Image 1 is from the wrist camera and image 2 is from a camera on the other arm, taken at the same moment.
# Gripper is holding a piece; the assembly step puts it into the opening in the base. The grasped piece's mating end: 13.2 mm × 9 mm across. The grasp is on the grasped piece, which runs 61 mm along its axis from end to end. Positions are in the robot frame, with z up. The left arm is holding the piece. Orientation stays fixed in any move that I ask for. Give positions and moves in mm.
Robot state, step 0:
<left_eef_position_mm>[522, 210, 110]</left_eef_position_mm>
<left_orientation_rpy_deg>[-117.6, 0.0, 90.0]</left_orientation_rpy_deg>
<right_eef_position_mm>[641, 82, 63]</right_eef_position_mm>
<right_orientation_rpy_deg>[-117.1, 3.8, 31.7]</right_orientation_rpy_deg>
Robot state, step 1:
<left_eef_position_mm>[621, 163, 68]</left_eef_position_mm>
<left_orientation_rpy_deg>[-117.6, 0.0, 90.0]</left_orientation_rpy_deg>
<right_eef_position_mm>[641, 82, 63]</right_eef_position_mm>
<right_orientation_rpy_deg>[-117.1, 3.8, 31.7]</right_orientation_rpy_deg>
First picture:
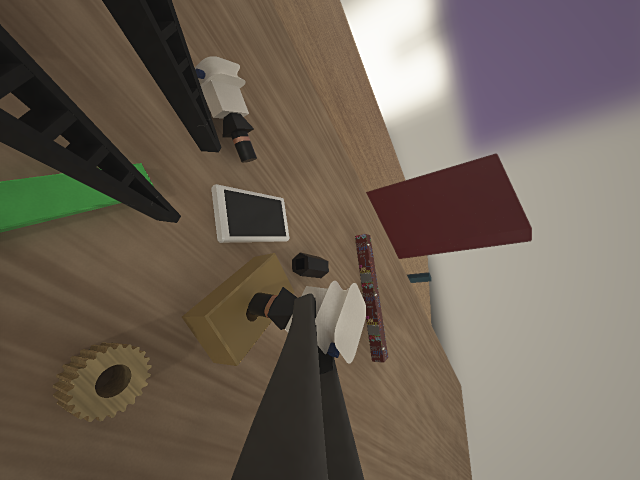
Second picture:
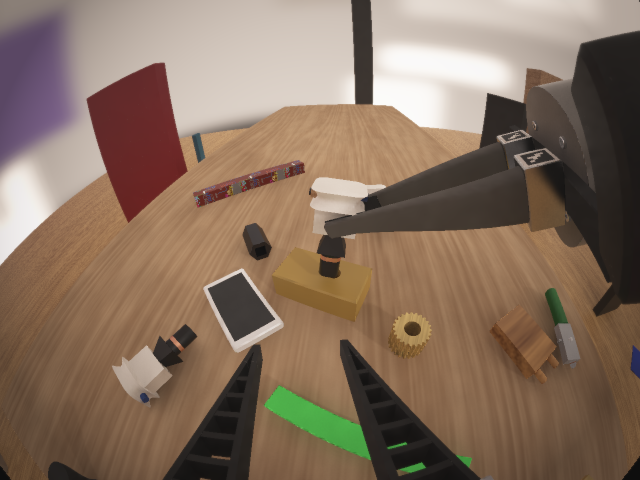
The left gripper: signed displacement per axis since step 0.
[99, -47, -42]

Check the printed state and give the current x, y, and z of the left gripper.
[621, 163, 68]

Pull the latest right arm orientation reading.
[-117.1, 3.8, 31.7]

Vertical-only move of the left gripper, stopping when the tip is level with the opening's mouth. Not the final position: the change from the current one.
[0, 0, -5]
